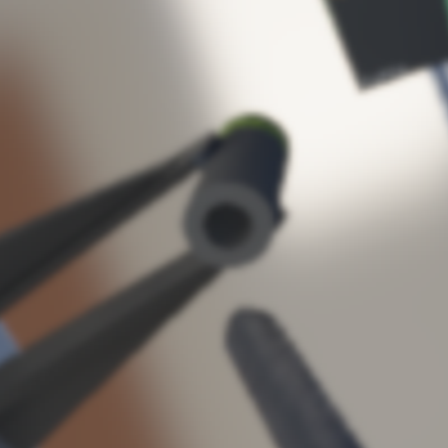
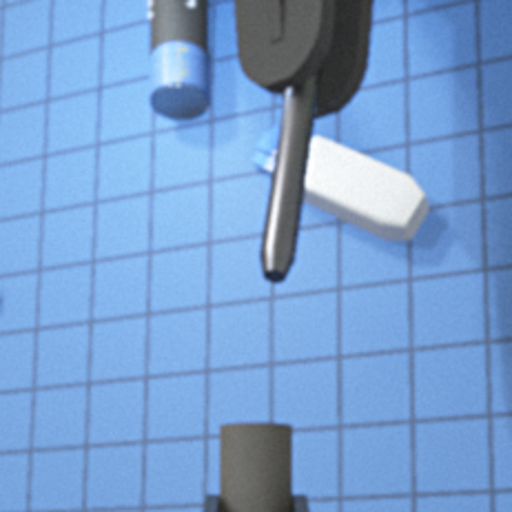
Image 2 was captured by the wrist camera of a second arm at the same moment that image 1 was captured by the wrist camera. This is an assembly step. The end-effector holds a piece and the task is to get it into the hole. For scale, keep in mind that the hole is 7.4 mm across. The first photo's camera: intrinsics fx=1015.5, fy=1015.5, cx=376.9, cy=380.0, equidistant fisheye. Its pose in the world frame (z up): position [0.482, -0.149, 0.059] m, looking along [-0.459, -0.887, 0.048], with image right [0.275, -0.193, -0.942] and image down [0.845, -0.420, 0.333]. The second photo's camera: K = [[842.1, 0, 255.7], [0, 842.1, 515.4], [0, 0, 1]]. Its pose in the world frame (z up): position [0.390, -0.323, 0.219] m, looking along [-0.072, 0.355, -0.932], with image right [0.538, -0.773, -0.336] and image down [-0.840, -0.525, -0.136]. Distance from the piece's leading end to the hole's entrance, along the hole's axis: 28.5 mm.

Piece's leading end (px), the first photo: (245, 323)
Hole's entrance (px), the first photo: (228, 226)
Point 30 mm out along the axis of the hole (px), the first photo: (194, 331)
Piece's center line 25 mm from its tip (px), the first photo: (304, 423)
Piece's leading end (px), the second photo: (274, 276)
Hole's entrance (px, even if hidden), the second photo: (256, 426)
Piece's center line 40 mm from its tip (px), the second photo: (299, 109)
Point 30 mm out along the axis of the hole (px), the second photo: (256, 261)
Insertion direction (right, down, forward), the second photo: [0.00, 1.00, 0.00]
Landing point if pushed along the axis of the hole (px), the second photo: (274, 428)
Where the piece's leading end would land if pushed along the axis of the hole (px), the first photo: (268, 224)
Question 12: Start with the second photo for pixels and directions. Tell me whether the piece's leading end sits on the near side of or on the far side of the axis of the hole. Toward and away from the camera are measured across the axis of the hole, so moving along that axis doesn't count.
Far side
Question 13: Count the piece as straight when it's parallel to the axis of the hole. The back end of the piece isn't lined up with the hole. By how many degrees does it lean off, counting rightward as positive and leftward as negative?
+8°
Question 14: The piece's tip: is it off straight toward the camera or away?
Toward, by 19°.
